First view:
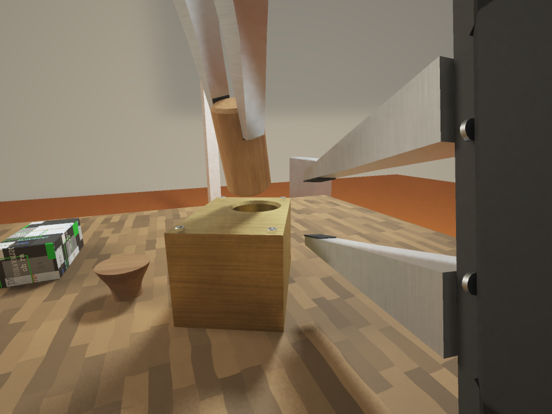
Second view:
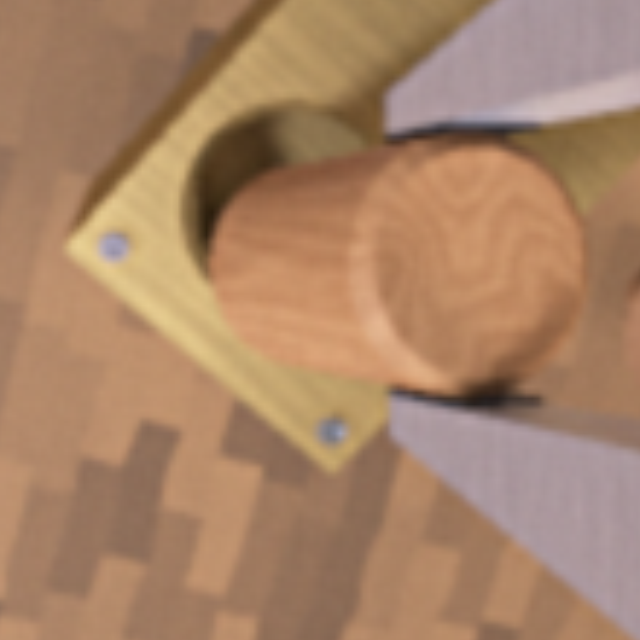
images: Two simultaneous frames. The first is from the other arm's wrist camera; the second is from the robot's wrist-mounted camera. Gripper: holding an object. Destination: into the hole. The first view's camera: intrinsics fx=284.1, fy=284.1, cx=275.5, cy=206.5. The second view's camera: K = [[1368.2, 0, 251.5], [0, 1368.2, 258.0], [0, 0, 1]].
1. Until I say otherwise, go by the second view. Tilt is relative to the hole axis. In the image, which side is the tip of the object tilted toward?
Left
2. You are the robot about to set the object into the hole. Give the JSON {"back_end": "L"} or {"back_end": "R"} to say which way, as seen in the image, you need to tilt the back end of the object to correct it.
{"back_end": "L"}
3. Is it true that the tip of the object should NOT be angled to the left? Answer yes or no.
yes
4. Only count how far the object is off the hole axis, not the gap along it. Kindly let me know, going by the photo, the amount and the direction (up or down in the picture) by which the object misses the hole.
Down, 5.5 mm
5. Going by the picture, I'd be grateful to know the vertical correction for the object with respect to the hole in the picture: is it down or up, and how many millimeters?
Up, 5.5 mm
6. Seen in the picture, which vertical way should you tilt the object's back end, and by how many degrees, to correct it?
Down, 14.0°
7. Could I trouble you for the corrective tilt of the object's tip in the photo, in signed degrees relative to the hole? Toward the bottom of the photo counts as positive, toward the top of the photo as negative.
-14.0°
